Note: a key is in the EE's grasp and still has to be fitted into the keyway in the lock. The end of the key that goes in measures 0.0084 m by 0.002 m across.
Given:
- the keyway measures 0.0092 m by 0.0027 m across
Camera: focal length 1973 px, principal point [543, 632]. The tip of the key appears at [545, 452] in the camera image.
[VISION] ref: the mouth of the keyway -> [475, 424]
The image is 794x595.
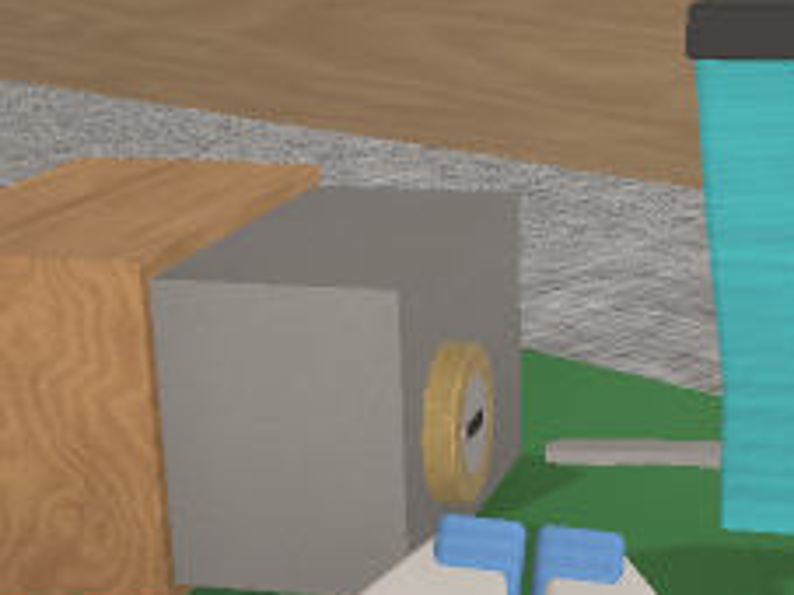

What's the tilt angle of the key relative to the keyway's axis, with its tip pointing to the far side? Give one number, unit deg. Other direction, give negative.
-8
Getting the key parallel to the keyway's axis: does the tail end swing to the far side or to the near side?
near side
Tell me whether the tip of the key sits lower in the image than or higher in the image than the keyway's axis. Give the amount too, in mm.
lower, 3.5 mm
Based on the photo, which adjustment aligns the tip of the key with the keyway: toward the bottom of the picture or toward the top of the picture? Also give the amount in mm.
up, 3.5 mm
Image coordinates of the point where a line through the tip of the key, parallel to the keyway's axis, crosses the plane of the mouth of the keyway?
[476, 448]
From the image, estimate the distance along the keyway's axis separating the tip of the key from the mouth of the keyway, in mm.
10.4 mm
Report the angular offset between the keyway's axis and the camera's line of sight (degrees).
76°
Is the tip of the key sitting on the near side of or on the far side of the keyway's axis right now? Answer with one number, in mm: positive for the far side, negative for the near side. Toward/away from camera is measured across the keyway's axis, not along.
+1.3
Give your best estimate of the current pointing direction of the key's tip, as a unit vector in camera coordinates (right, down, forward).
[-1.00, -0.02, 0.06]
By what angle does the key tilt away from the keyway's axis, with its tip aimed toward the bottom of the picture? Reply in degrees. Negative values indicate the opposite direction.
+2
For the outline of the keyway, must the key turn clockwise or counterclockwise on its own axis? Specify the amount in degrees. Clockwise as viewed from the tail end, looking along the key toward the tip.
Can't tell exactly from this view: somewhere between 22° clockwise and 7° counterclockwise. A closer look or another angle would help.
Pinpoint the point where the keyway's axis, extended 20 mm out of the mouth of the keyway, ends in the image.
[610, 432]
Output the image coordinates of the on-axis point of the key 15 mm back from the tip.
[648, 454]
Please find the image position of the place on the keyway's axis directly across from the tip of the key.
[545, 428]
